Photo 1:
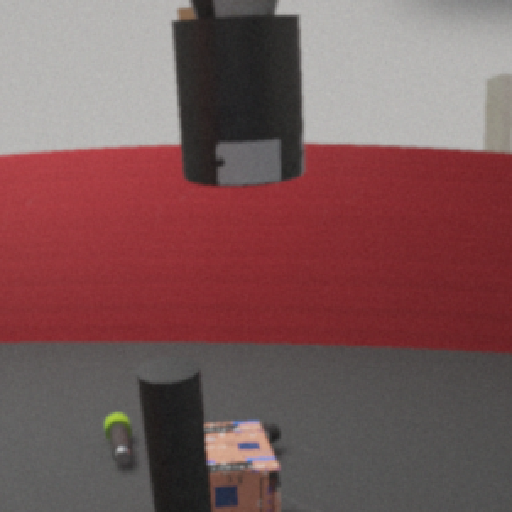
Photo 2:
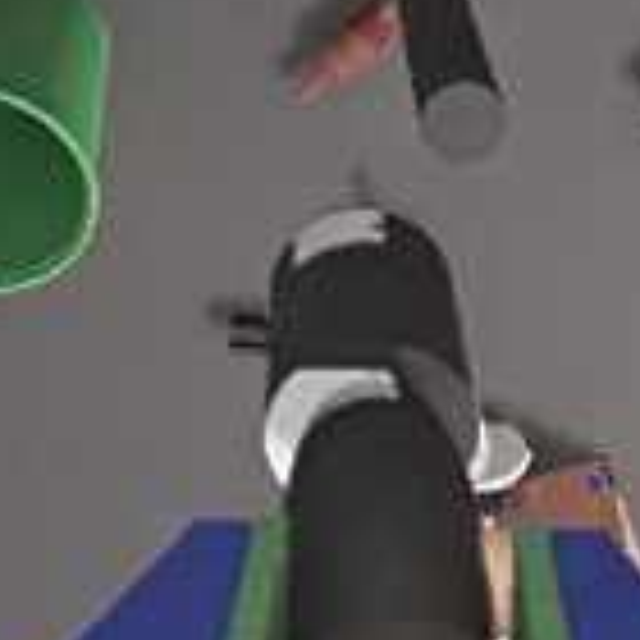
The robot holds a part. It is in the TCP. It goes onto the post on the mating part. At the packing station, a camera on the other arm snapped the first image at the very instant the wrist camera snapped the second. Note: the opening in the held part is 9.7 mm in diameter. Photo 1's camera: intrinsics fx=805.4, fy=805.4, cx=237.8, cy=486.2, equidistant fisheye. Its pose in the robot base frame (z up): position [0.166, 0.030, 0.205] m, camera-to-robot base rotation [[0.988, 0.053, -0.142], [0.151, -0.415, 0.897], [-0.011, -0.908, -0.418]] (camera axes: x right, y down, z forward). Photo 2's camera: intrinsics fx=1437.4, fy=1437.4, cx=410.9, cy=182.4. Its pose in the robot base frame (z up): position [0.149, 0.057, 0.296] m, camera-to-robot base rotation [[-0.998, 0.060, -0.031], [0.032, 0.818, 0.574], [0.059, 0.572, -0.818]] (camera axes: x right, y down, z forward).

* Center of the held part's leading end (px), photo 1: (244, 174)
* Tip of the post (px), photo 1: (168, 369)
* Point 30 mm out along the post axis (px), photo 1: (147, 159)
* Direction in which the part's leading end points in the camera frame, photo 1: [0.05, 0.84, 0.55]
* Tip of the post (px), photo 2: (463, 123)
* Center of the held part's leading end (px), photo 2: (361, 290)
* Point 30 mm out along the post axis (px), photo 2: (502, 268)
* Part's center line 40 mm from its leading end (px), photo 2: (389, 623)
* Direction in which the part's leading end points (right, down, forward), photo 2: [-0.07, -0.44, 0.89]
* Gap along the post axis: 2.68 cm
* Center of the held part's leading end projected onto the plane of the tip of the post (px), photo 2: (350, 157)
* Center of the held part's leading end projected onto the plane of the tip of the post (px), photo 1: (253, 361)
